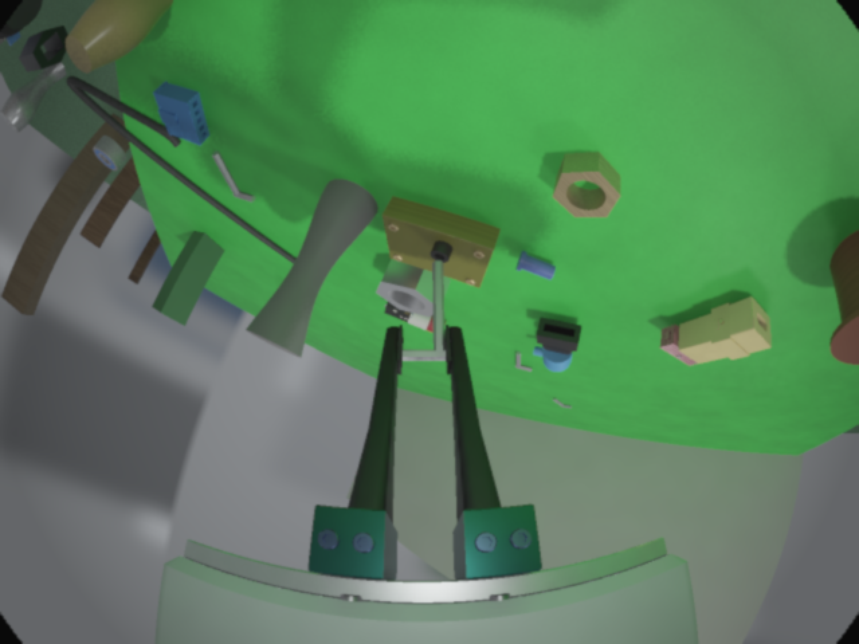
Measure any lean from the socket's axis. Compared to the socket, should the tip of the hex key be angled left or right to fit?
Right.
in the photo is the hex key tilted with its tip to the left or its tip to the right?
left
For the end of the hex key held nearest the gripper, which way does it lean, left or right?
right
